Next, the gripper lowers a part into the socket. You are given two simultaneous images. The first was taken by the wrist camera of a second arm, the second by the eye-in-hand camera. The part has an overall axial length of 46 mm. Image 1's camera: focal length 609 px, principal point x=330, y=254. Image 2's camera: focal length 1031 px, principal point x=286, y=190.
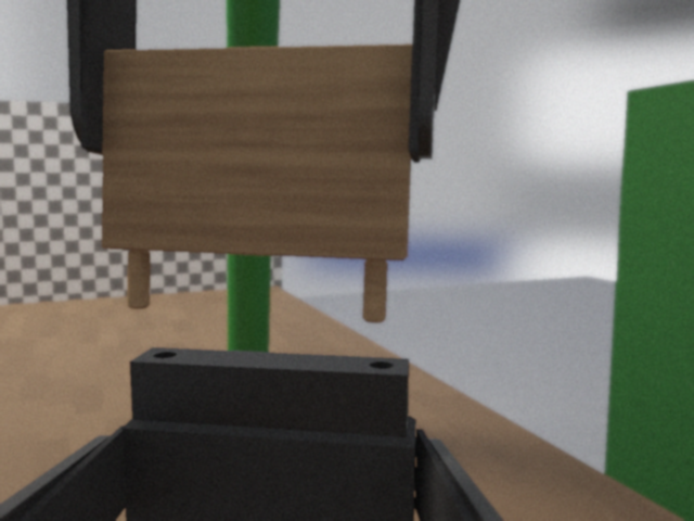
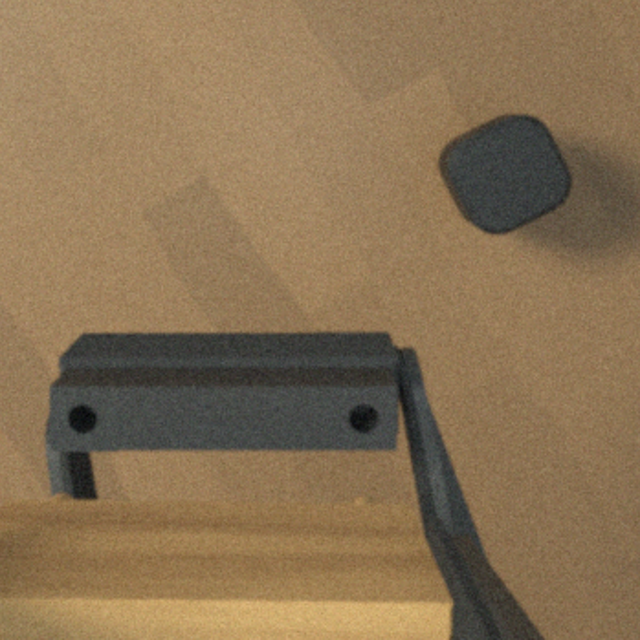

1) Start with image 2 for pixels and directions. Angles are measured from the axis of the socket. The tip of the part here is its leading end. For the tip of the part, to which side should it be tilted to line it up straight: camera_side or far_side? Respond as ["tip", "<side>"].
["tip", "camera_side"]
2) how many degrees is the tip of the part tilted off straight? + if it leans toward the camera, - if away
-5°
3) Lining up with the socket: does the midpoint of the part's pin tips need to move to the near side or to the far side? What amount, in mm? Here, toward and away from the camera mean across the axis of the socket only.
Near side, 9.6 mm
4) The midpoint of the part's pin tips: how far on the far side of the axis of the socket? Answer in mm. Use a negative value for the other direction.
9.6
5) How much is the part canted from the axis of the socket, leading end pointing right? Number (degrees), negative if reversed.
0
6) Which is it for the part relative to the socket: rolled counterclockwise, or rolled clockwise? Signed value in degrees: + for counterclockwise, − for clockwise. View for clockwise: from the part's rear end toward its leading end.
-1
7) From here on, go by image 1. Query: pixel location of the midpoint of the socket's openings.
x=270, y=359
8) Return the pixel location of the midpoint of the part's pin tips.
x=252, y=314
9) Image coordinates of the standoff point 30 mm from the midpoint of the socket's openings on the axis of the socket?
x=267, y=205
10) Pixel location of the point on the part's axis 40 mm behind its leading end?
x=258, y=86
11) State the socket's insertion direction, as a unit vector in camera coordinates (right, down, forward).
[0.00, 0.99, 0.13]
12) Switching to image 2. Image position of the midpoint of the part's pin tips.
x=213, y=507
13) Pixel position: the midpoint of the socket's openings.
x=223, y=418
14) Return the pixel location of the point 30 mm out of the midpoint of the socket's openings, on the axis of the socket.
x=205, y=490
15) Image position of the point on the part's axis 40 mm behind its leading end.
x=189, y=620
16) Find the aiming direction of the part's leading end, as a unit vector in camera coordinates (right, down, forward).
[-0.01, 0.01, 1.00]
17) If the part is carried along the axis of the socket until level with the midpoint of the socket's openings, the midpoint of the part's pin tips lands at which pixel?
x=219, y=480
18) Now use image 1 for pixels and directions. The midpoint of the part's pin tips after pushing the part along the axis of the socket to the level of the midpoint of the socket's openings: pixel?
x=253, y=375
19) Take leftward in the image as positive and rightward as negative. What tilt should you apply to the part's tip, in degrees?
-2°
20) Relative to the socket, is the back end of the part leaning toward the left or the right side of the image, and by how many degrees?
Toward the right side, 2 degrees
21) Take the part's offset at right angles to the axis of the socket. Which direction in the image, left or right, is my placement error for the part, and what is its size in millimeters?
Left, 3.2 mm
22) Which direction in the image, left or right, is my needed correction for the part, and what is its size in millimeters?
Right, 3.2 mm
